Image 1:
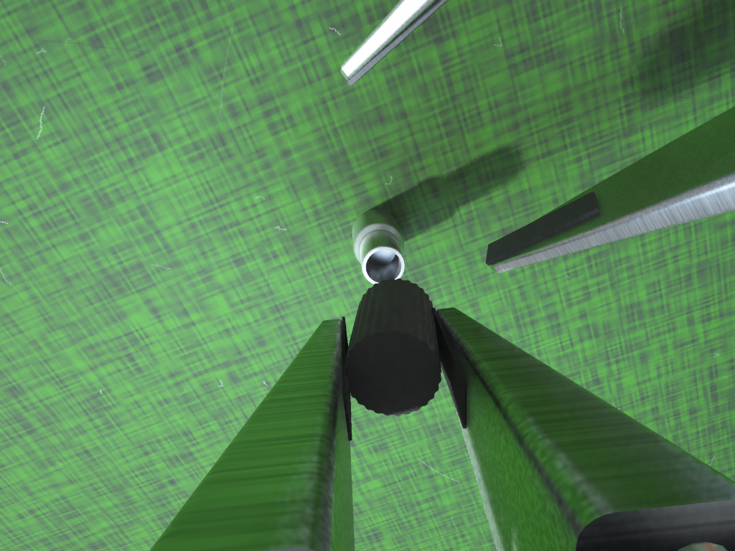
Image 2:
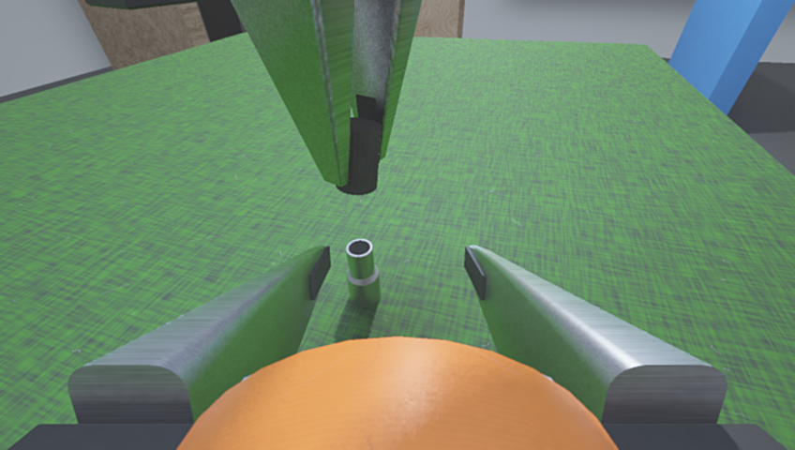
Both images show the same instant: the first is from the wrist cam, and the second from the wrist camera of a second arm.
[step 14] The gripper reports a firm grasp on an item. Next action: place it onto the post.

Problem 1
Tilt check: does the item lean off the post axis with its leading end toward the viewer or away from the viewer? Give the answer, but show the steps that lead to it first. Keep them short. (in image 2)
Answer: If it were straight, the item would be seen about 58° from end-on
It's seen about 62° from end-on
Its back end leans 62 - 58 = 4° away from the viewer, so its leading end points toward the viewer
Final answer: toward

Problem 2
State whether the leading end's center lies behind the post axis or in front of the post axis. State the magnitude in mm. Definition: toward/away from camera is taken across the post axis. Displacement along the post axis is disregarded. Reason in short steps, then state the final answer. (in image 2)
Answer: Image 2: leading end at (356, 185), post at (359, 247)
Image 1: leading end at (395, 313), post at (383, 266)
Let g be the gap along the axis, d the offset away from image 2's camera, and s the offset to the right in image 2
s ≈ 2.4 mm
In image 2 it looks 27.5 mm out along the axis: 0.74 g + 0.67 d - 0.01 s = 27.5
In image 1 it looks 0.2 mm across the axis (right is positive): -0.81 d - 0.58 s = 0.2
Solving: g = 39.0 mm, d = -2.0 mm
Final answer: in front, 2.0 mm
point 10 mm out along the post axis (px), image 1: (386, 279)
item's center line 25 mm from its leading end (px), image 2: (358, 129)
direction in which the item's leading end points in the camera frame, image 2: [-0.09, 0.82, 0.56]
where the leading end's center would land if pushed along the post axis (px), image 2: (364, 249)
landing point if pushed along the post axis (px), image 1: (382, 257)
